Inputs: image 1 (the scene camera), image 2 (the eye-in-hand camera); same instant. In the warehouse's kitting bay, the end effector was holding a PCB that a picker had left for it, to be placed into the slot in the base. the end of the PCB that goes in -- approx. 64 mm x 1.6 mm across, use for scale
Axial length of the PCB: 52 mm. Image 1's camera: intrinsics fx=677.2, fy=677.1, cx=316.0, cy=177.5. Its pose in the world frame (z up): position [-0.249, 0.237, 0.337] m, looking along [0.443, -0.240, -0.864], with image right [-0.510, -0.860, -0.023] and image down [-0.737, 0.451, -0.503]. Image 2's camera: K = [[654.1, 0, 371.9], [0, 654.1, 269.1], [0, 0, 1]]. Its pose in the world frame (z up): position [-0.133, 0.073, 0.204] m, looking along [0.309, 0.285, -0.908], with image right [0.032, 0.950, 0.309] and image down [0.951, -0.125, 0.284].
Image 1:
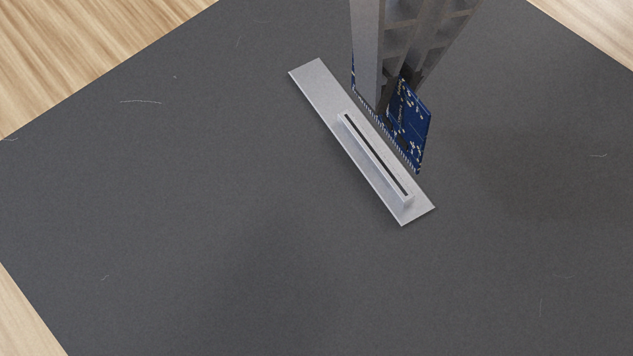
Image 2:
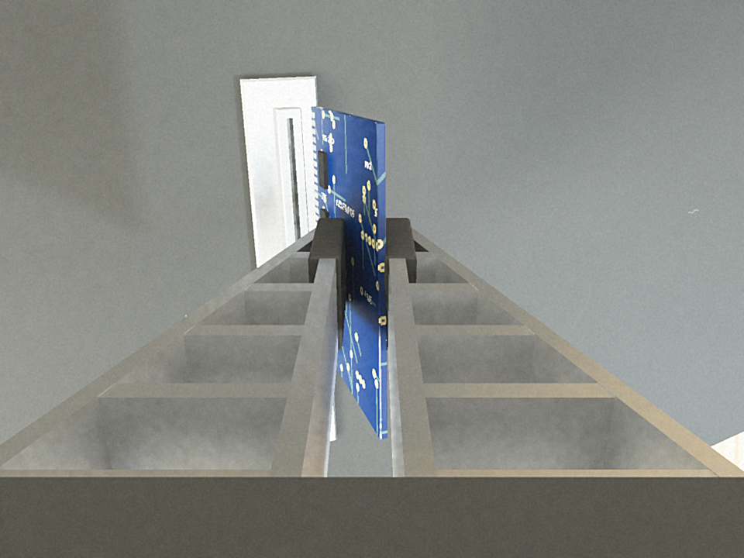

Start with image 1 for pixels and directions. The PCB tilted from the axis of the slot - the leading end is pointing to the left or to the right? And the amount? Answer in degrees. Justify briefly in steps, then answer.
Leading end at [383, 129]
10 mm back along its center line: [385, 118]
If it were straight, that would be at [385, 118]
The difference has a component of 0.0 px to the left
At about 1.95 px/mm, that's 0.0 / 1.95 = 0.0 mm
Its rear end leans asin(0.0 / 10) = 0° that way
Answer: 0 degrees
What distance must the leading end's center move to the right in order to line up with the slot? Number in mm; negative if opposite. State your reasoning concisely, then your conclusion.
Leading end at [383, 129], slot at [374, 153]
Gap along the axis ≈ 30.6 mm
Pushed straight in, it lands at [380, 160]
Its miss has a component of 6.1 px to the right
Scale that way ≈ 1.76 px/mm
Offset = 6.1 / 1.76 = 3.5 mm
Answer: -3.5
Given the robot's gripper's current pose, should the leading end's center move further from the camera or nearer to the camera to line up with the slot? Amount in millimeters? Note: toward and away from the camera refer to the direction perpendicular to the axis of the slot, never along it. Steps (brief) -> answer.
Image 1: leading end at [383, 129], slot at [374, 153]
Image 2: leading end at [318, 230], slot at [297, 224]
Let g be the gap along the axis, d the offset away from image 1's camera, and s the offset to the right in image 1
s ≈ 3.4 mm
In image 1 it looks 13.0 mm out along the axis: 0.54 g + 0.84 d - 0.01 s = 13.0
In image 2 it looks 3.1 mm across the axis (right is positive): -0.97 d - 0.24 s = 3.1
Solving: g = 30.4 mm, d = -4.0 mm
Answer: further, 4.0 mm
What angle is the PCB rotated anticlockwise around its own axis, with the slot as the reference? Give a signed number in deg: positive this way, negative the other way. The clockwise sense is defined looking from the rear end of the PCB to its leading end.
-1
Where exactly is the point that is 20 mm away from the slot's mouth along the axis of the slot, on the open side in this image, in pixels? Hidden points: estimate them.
[376, 133]
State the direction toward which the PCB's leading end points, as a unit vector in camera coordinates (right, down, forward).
[0.02, 0.50, 0.86]
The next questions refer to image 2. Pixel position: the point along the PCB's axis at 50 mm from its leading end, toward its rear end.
[379, 290]
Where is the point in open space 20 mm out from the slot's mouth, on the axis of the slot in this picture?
[311, 240]
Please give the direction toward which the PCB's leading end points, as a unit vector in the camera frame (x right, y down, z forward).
[-0.31, -0.28, 0.91]
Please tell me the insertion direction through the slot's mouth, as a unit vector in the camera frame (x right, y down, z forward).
[-0.31, -0.28, 0.91]
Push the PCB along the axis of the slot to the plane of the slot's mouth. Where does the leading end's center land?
[295, 207]
